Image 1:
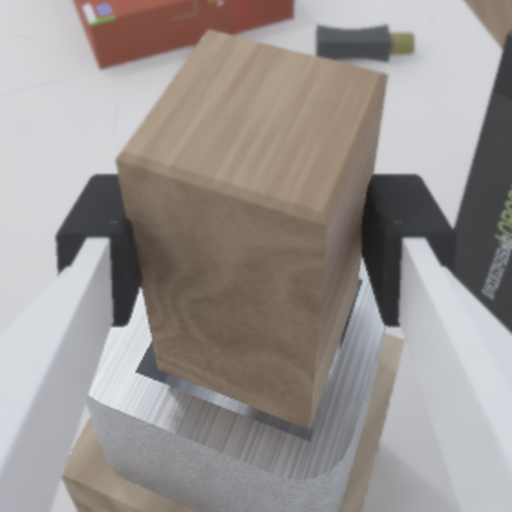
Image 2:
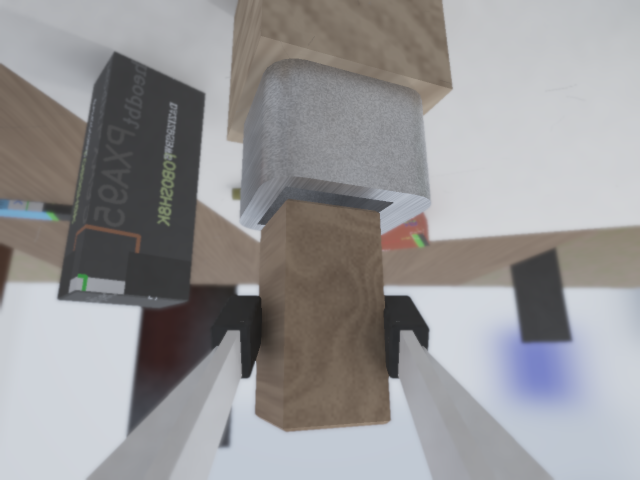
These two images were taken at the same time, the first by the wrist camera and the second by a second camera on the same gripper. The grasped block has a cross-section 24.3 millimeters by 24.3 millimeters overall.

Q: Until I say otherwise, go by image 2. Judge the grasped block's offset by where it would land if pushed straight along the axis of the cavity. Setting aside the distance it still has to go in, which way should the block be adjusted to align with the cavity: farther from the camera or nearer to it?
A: Farther

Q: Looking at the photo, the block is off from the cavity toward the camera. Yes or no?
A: Yes

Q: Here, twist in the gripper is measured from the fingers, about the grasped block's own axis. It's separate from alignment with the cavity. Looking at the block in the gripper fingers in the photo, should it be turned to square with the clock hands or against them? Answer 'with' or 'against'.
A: against

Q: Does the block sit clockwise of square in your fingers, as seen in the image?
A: Yes

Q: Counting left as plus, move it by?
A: -1.2 mm

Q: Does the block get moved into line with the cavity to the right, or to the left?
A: right
